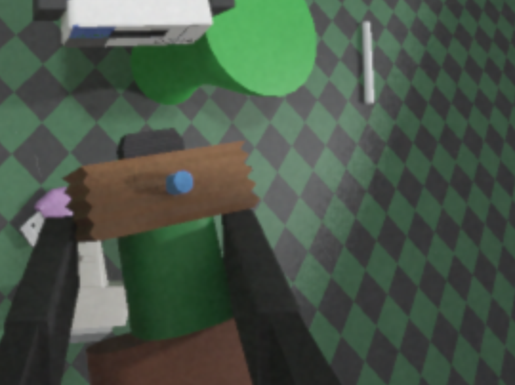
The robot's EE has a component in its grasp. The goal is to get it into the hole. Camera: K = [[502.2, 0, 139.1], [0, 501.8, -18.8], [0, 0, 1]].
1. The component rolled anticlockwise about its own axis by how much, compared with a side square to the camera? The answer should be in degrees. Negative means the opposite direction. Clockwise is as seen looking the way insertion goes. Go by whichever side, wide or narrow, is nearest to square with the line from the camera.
-22
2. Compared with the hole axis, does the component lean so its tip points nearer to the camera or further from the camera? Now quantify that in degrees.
nearer, 1°
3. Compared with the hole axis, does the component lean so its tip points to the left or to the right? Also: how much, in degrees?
left, 3°
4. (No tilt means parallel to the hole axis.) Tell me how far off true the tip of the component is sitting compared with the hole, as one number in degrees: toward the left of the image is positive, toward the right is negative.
3°
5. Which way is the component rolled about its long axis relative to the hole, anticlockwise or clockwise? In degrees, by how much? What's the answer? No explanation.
clockwise, 4°
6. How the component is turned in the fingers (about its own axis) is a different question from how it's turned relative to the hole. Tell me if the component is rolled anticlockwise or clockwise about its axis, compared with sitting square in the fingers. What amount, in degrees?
clockwise, 20°
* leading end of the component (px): (147, 132)
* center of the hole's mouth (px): (138, 34)
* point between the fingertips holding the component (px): (150, 249)
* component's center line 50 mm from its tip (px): (186, 344)
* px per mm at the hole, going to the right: 3.2
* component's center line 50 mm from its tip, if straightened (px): (174, 347)
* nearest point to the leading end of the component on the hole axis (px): (151, 133)
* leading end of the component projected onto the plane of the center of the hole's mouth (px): (135, 32)
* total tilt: 4°
